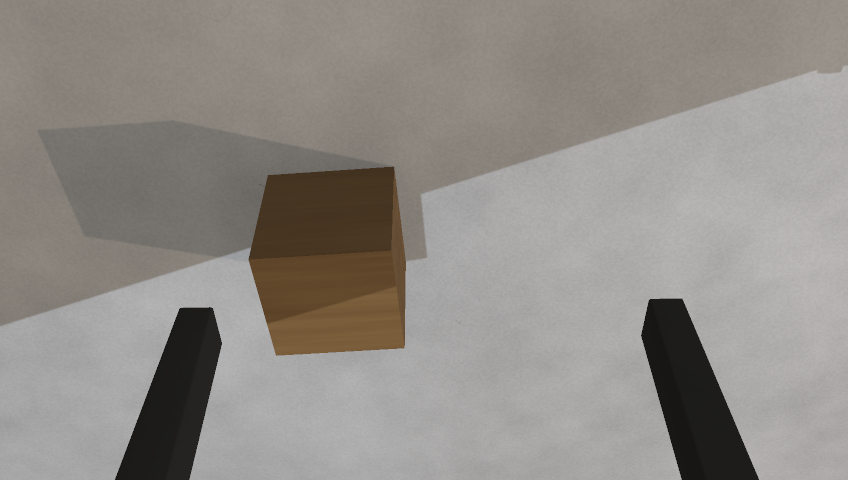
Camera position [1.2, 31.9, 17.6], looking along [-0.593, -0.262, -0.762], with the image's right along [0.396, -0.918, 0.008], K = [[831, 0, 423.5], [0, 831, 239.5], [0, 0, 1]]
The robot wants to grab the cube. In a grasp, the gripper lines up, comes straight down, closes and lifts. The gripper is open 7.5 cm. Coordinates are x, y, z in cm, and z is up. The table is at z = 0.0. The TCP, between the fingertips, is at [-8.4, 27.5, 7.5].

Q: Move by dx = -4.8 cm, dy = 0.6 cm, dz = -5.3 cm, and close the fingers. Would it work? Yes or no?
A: Yes
